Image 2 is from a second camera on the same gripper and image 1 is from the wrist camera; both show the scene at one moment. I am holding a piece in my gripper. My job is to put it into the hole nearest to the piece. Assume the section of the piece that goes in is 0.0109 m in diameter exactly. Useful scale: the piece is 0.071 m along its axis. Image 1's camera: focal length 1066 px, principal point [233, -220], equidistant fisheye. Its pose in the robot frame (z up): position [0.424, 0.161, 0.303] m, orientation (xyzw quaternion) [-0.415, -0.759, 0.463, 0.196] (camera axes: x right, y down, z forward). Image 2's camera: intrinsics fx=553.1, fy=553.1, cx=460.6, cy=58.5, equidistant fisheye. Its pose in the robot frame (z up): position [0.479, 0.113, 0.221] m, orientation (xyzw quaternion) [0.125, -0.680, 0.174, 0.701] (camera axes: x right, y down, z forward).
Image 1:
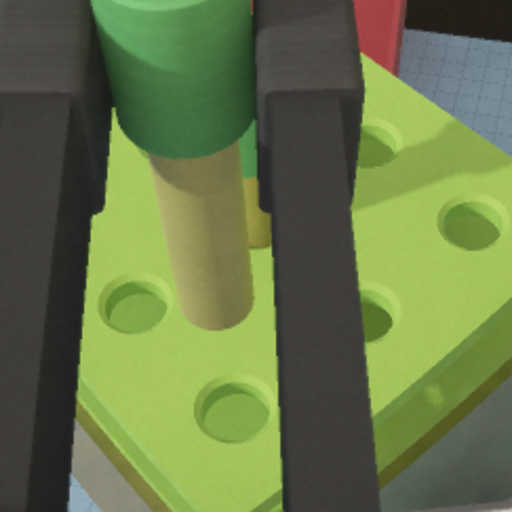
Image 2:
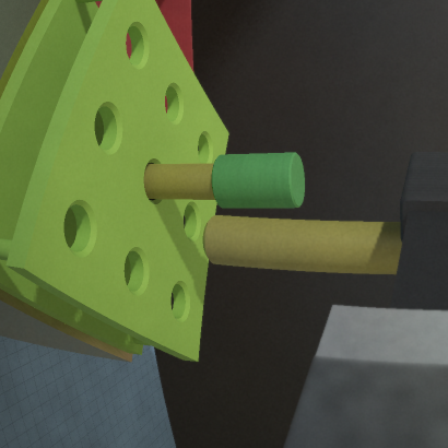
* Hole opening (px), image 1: [234, 407]
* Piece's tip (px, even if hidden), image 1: [216, 301]
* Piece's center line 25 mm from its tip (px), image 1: [202, 209]
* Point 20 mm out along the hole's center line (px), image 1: [223, 353]
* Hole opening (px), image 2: [81, 228]
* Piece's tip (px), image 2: [211, 239]
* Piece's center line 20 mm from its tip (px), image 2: [296, 245]
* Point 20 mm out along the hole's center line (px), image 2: [146, 232]
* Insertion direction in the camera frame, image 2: [-1.00, 0.06, -0.04]
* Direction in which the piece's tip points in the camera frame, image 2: [-1.00, 0.02, 0.02]
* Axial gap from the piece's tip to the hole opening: 37.3 mm
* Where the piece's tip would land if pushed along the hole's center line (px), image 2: [80, 232]
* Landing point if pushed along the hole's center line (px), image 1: [238, 411]

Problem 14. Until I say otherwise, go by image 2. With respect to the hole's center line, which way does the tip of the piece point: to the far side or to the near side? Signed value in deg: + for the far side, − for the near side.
+3

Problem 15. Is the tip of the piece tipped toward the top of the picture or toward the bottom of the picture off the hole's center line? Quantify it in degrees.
3° up

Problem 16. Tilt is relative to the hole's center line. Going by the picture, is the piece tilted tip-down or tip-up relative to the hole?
tip-up

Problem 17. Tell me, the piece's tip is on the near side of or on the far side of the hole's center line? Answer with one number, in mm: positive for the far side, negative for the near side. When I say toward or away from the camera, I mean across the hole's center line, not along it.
-0.4

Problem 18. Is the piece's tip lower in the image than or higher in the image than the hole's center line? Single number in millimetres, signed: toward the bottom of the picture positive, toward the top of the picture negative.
+0.9

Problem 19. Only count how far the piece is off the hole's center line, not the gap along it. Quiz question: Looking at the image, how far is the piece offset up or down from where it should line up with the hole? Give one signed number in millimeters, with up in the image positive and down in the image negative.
-0.9 mm

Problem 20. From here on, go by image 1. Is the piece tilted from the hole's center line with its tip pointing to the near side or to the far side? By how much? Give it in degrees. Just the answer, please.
4° to the far side

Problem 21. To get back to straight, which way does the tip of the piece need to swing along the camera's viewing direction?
Toward the camera
